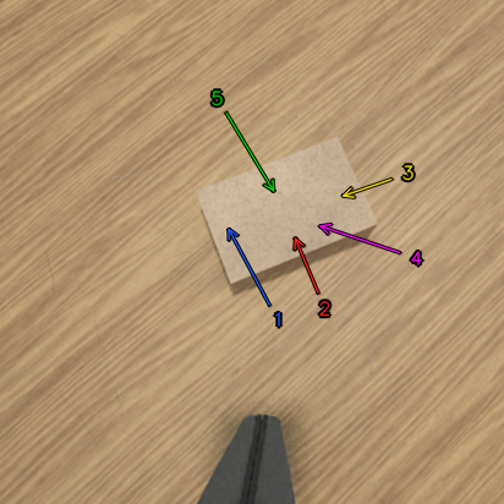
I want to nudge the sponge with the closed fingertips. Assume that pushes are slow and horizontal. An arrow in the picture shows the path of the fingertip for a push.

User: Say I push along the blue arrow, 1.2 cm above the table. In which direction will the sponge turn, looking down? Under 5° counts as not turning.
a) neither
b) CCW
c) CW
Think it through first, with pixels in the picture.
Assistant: The push goes from (269, 305) to (228, 229).
In the picture, it goes mostly up.
The center of mass is at (286, 213).
The push's line passes left of the center of mass.
Pushing up, left of the center of mass, turns it clockwise.
Answer: c
